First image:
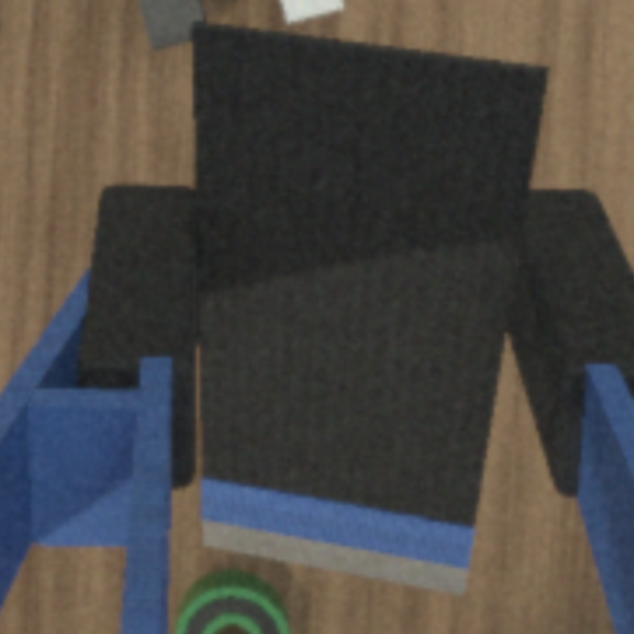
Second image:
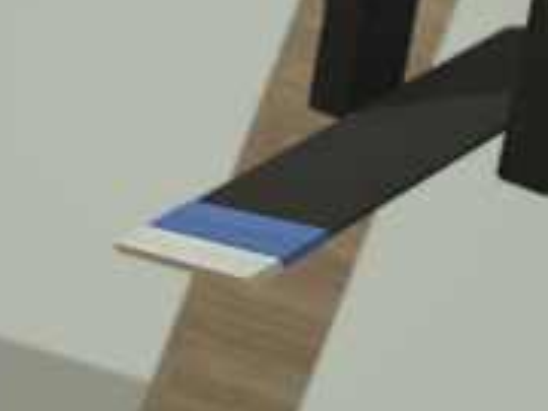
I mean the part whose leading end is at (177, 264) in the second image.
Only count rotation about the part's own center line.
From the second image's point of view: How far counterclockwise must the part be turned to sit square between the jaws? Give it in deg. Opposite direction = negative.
-10.7

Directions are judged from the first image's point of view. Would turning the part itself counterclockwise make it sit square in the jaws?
Yes

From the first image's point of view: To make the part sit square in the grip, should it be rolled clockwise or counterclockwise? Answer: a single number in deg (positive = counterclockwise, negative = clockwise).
10.7

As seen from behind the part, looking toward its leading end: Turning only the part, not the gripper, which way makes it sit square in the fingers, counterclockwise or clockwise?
Counterclockwise
